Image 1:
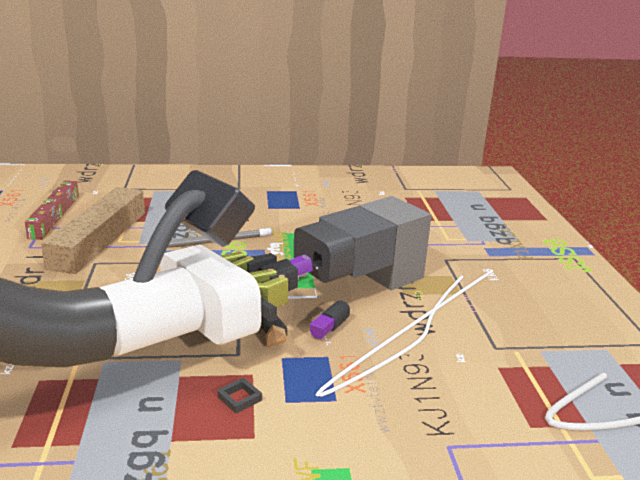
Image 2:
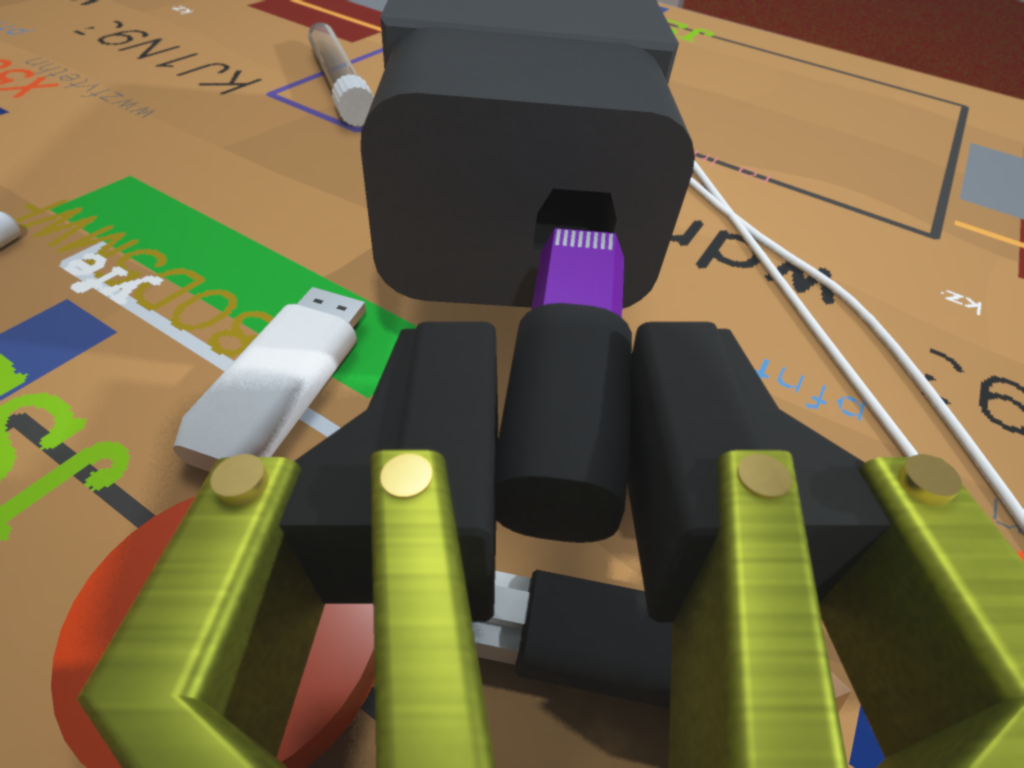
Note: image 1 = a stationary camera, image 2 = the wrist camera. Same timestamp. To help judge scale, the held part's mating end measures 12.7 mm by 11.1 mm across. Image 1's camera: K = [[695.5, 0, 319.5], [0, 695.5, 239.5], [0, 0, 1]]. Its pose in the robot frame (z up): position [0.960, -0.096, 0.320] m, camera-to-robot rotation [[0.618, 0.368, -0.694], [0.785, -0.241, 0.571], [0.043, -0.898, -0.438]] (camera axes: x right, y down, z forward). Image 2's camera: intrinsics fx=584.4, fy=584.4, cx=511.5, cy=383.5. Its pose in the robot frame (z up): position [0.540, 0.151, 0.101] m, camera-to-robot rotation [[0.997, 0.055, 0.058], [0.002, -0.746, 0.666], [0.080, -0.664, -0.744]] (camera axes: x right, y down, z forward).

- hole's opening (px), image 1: (317, 258)
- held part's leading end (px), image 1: (308, 262)
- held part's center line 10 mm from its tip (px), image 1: (298, 265)
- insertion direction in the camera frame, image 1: [0.78, -0.24, 0.57]
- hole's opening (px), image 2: (576, 222)
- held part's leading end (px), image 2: (581, 258)
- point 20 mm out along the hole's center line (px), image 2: (585, 301)
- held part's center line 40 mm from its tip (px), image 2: (558, 491)
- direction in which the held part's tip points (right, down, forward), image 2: [0.14, -0.79, 0.59]
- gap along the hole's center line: 9.8 mm
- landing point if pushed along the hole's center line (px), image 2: (577, 223)
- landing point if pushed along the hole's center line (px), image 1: (317, 259)

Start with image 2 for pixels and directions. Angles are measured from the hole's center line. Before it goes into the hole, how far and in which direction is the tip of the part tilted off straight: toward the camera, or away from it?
3° toward the camera

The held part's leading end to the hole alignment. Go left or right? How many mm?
left, 0.2 mm

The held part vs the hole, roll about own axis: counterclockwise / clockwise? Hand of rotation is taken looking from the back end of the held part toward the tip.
counterclockwise

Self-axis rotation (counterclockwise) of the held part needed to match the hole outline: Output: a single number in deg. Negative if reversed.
-5

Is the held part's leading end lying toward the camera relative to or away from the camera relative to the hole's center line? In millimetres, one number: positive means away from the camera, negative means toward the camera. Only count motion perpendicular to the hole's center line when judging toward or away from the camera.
0.1

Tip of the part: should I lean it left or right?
Left.

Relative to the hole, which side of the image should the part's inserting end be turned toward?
Left
